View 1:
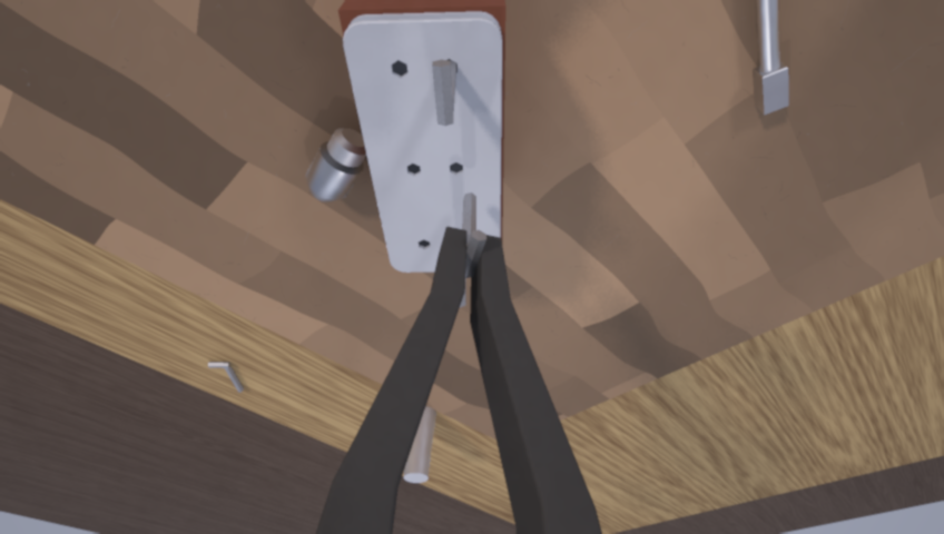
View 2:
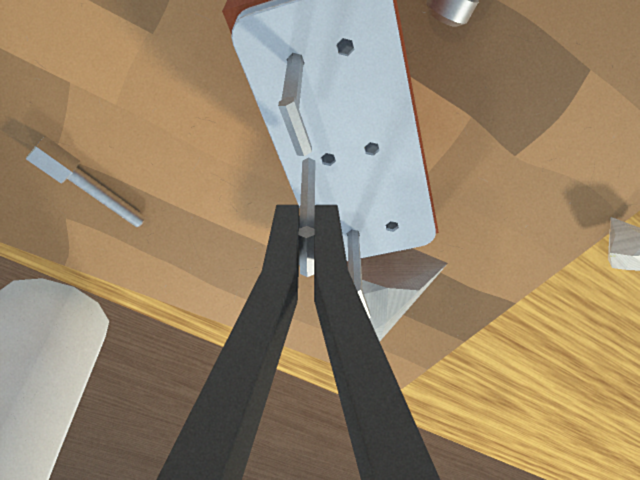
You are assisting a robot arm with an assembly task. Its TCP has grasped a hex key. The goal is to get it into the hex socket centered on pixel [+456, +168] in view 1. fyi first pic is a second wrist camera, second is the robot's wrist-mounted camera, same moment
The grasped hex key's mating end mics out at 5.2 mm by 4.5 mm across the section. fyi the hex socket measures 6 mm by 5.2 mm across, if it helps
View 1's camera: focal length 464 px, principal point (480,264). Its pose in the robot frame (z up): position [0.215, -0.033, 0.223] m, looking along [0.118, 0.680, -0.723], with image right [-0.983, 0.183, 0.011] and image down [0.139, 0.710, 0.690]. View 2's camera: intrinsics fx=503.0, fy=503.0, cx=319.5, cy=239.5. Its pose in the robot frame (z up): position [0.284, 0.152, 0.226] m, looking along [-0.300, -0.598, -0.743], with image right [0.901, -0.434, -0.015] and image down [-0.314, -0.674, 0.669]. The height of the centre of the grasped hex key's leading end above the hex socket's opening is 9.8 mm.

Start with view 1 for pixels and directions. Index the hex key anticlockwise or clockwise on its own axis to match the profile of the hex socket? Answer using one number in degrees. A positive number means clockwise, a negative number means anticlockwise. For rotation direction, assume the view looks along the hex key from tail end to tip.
-16
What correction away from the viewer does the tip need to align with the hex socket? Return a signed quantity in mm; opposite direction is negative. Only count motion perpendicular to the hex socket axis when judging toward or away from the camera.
-6.1
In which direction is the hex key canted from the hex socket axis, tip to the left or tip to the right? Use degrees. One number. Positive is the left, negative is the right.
-1
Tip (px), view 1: (470,197)
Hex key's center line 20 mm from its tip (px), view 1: (469,230)
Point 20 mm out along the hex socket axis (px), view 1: (454,199)
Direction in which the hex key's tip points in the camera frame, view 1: [0.00, -0.68, 0.73]
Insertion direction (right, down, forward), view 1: [-0.01, -0.69, 0.72]
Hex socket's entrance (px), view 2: (328,159)
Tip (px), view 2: (308,163)
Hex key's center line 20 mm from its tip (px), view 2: (307,198)
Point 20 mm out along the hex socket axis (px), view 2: (328,192)
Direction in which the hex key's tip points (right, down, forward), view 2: [0.00, -0.68, 0.73]
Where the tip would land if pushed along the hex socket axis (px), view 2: (309,148)
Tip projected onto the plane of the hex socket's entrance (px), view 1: (470,182)
